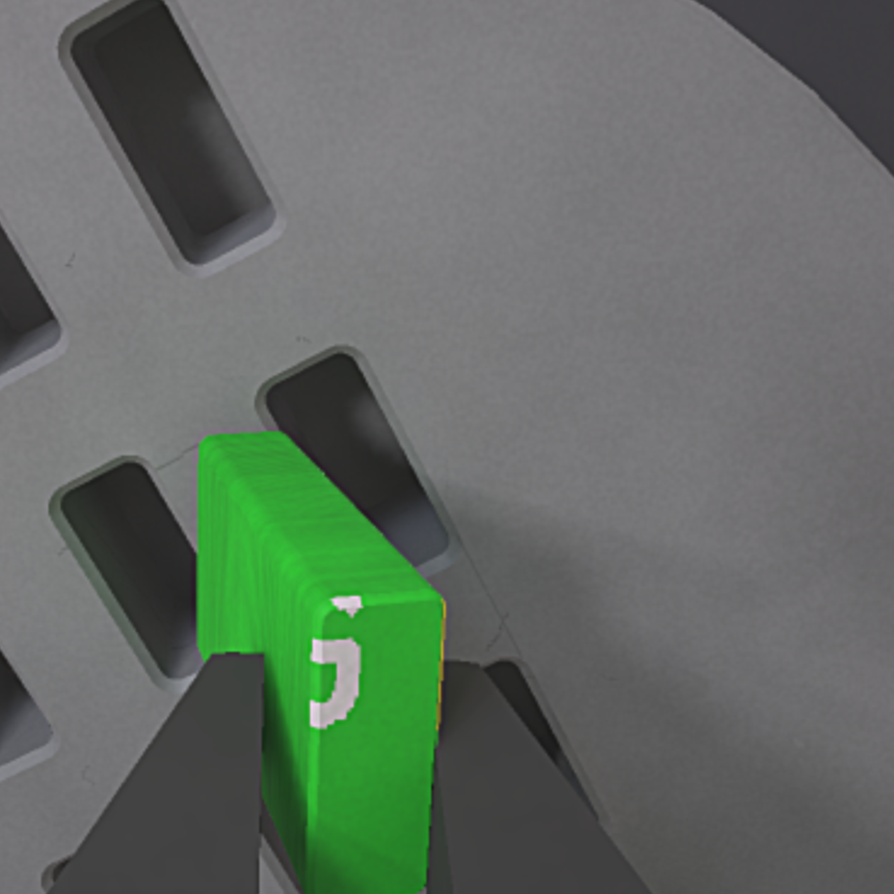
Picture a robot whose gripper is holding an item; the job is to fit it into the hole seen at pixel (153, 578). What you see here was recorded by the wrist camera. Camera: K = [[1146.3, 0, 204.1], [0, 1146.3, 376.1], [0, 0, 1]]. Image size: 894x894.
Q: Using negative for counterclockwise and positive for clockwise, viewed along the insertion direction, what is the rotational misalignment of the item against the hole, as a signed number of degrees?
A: +29°

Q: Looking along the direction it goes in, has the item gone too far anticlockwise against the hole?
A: No

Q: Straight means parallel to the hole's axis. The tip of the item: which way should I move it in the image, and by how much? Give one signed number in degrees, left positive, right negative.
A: -13°

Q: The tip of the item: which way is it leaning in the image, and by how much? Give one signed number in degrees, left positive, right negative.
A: 13°

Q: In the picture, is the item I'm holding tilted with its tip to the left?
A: Yes

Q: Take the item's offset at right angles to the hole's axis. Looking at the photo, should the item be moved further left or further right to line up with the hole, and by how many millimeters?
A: Further left, 10.9 mm

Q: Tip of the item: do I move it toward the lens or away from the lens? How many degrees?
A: Toward the lens, 3°

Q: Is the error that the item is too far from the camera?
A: No
